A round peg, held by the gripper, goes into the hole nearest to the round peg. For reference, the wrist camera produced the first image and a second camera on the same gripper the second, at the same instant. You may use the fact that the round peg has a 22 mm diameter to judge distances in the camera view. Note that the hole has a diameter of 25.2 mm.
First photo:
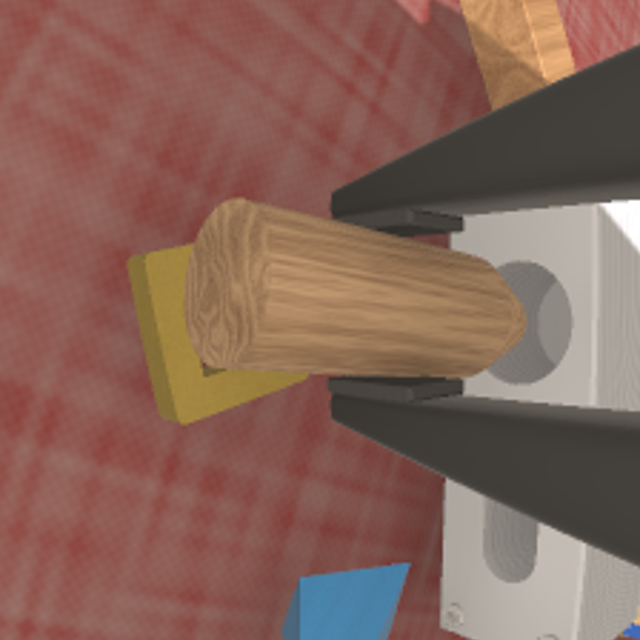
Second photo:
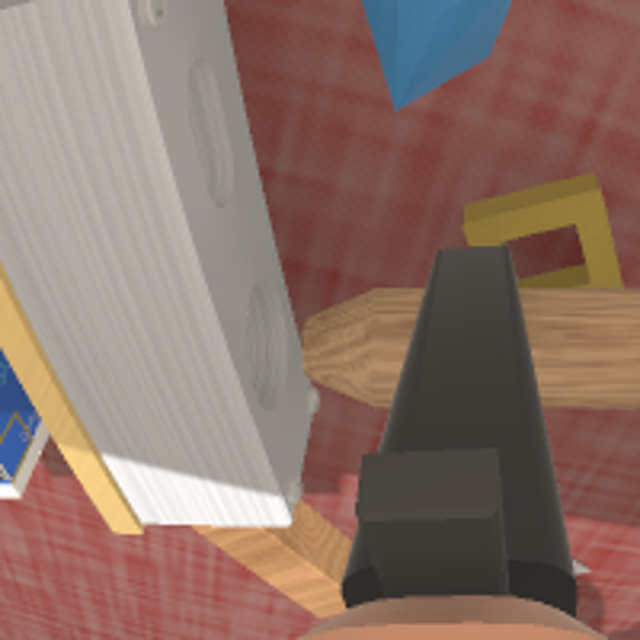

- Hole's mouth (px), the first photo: (517, 322)
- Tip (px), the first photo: (503, 322)
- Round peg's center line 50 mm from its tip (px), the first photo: (289, 292)
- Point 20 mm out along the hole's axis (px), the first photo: (457, 322)
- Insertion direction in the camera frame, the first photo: [0.69, 0.03, 0.72]
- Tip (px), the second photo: (307, 348)
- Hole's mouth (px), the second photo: (268, 343)
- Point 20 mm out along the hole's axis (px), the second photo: (372, 339)
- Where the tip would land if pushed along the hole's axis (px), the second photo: (266, 349)
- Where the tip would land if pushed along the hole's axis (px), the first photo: (525, 322)
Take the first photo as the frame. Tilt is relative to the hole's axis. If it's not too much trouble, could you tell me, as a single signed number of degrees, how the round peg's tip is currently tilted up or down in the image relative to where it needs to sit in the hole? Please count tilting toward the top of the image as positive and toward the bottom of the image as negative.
-4.3°
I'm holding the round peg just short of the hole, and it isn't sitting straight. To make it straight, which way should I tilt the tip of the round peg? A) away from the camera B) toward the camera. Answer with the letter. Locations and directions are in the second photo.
A
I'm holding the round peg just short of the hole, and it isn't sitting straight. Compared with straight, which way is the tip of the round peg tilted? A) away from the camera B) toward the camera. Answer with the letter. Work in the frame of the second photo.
B
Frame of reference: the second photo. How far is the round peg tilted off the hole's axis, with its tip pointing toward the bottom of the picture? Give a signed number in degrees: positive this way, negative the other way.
-2.3
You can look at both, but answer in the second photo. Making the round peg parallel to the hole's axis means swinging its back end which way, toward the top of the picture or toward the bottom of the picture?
Up
